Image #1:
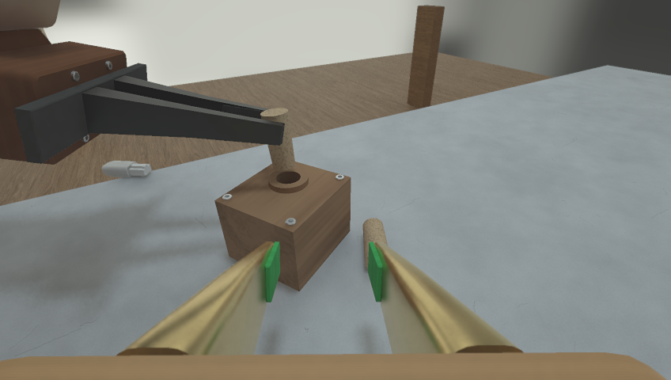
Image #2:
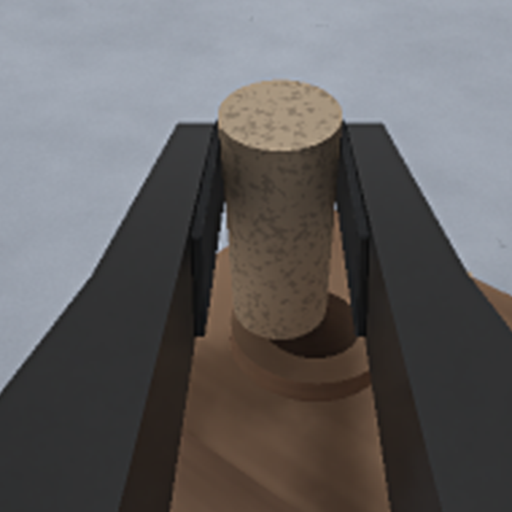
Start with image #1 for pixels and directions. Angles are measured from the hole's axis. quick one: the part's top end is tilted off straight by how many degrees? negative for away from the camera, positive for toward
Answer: -4°
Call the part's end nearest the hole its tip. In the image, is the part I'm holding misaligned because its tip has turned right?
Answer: Yes
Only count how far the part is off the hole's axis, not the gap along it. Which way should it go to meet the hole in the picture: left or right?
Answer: Right
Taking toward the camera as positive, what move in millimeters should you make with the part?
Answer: 6 mm
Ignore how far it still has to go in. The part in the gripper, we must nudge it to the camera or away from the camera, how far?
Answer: To the camera, 6 mm.
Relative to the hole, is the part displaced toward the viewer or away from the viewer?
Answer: Away from the viewer
